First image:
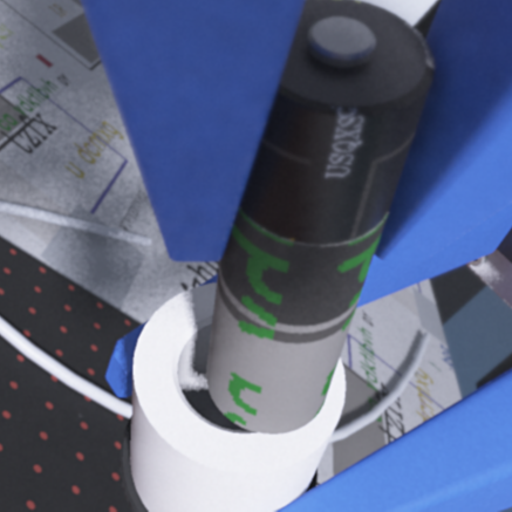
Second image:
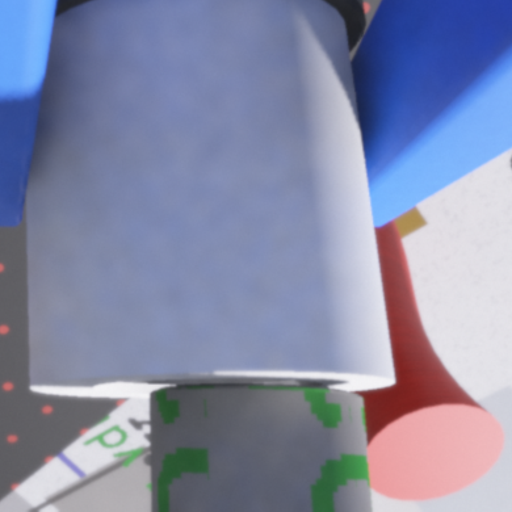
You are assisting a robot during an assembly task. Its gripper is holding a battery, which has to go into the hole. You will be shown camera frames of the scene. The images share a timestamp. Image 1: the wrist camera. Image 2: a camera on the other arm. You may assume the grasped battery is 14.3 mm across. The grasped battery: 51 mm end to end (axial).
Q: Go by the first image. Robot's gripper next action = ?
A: Move the battery 3.4 mm left. Then push it straight in.

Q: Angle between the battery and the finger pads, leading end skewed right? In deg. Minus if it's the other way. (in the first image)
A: 1

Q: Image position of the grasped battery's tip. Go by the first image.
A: (266, 379)

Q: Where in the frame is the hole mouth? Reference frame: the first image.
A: (238, 370)

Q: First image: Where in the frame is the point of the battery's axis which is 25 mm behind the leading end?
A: (294, 250)

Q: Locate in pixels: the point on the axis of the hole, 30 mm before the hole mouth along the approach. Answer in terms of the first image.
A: (273, 216)

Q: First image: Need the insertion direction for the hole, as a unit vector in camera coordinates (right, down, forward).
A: [-0.01, 0.65, 0.76]

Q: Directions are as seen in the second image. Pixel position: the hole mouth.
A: (205, 387)

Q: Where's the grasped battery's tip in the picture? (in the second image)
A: (252, 391)

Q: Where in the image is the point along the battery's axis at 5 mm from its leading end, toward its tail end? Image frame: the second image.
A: (256, 466)

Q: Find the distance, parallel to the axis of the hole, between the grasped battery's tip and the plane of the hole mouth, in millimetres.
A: 0.4 mm

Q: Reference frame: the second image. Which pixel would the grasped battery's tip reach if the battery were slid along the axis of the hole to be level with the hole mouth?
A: (251, 385)

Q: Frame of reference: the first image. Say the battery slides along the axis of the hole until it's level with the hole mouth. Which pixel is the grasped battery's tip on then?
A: (266, 381)

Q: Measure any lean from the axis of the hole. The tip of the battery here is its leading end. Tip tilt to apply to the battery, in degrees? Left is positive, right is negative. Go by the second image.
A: +2°

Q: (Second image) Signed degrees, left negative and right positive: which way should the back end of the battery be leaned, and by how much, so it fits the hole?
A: +2°
